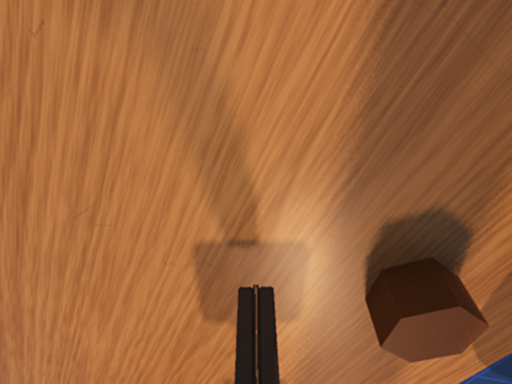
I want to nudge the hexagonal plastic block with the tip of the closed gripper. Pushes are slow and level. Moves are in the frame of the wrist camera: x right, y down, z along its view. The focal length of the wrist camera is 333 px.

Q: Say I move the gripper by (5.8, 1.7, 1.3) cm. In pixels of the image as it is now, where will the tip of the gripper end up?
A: (401, 334)

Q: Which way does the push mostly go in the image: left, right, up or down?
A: right

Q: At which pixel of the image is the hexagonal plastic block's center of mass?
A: (421, 311)

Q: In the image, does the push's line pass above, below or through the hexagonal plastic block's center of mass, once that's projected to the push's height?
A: Below it

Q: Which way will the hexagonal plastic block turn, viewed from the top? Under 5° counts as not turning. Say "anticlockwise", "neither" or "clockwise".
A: anticlockwise

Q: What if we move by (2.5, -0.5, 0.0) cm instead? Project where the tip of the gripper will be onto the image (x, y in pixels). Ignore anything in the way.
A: (324, 290)
